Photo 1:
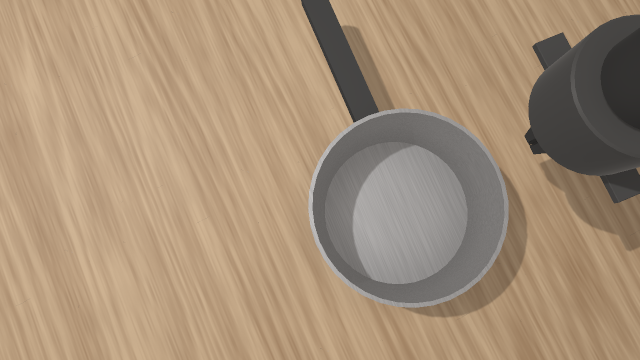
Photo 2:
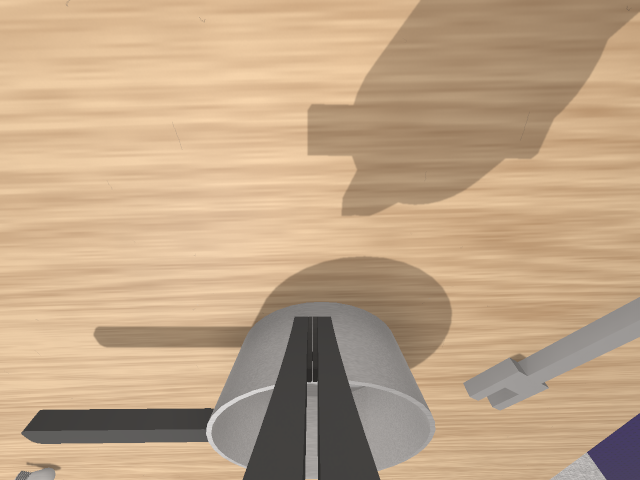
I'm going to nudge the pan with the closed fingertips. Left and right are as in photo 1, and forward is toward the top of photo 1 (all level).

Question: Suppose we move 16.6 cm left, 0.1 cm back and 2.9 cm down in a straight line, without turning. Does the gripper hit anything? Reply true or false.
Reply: true
